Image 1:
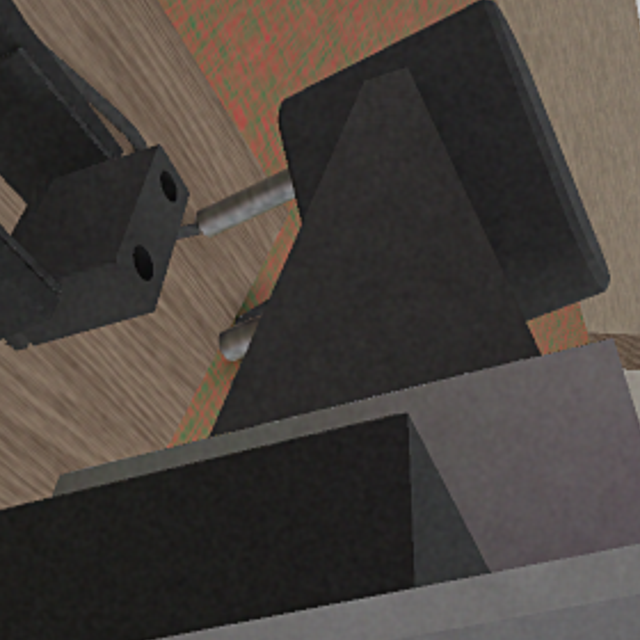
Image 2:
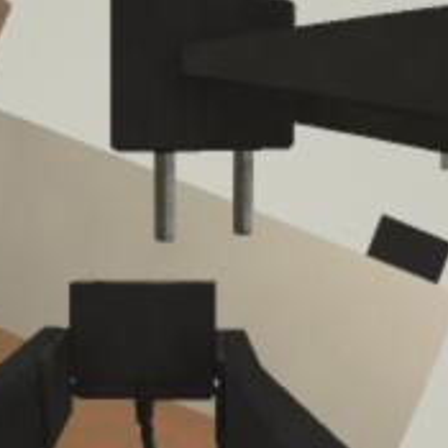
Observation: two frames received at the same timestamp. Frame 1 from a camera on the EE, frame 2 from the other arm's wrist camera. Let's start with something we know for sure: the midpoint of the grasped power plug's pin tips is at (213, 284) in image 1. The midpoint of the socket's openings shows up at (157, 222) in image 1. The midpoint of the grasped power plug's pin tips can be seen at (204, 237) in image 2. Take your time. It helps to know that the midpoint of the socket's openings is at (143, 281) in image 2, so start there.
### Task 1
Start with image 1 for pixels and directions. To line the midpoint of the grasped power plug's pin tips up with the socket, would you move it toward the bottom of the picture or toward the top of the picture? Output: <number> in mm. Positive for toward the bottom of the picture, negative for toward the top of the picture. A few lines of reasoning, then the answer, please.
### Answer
Leading end at (213, 284), socket at (157, 222)
Gap along the axis ≈ 9.2 mm
Pushed straight in, it lands at (155, 300)
Its miss has a component of 74.4 px toward the bottom of the picture
Scale that way ≈ 6.78 px/mm
Offset = 74.4 / 6.78 = 11.0 mm
Answer: -11.0
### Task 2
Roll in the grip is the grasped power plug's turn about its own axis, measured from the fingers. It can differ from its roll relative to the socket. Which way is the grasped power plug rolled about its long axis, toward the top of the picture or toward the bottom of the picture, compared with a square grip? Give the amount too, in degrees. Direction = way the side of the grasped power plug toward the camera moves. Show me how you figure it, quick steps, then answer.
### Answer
Across its leading end, its midline runs from (200, 212) to (227, 361)
Square in the fingers, that would run from (225, 233) to (199, 343)
So it's rolled about 31° toward the bottom of the picture
Answer: Down, 31°
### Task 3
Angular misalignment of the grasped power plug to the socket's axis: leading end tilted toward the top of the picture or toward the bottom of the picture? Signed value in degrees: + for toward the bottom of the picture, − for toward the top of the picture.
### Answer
7
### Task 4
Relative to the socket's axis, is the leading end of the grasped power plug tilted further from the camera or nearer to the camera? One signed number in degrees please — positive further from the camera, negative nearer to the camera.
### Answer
5
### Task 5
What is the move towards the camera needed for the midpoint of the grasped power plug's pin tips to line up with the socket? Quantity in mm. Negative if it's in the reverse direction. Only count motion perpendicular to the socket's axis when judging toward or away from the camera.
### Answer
-7.6
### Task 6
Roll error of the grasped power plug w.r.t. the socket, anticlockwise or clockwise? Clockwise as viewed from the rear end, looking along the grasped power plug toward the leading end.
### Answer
Anticlockwise
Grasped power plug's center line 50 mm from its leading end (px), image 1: (542, 137)
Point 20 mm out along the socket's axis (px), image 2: (144, 184)
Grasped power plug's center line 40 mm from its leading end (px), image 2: (206, 46)
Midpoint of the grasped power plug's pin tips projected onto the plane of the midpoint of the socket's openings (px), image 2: (204, 280)
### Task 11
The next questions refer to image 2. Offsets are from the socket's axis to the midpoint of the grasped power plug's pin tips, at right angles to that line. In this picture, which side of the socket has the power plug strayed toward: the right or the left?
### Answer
It has strayed toward the right.
